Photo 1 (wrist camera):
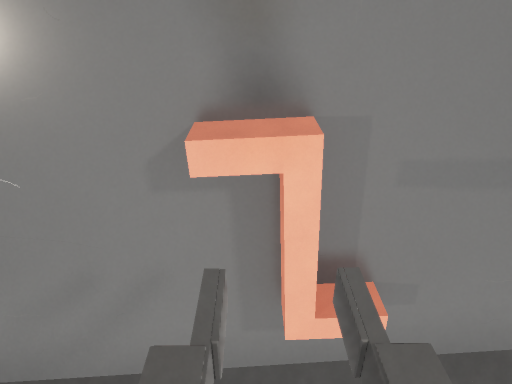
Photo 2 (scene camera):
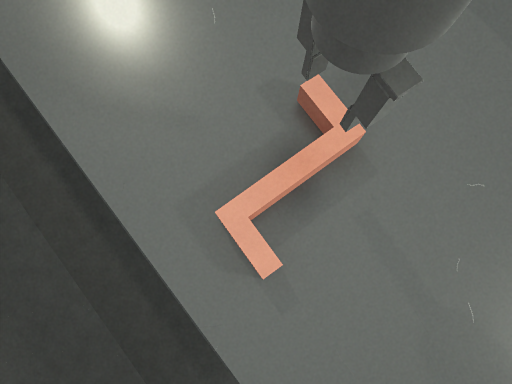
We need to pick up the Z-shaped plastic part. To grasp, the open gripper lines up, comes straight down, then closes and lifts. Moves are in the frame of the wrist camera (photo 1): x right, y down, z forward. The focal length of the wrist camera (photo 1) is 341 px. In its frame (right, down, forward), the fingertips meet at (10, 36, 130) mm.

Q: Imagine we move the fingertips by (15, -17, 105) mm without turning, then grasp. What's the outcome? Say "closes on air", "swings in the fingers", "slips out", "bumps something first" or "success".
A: success
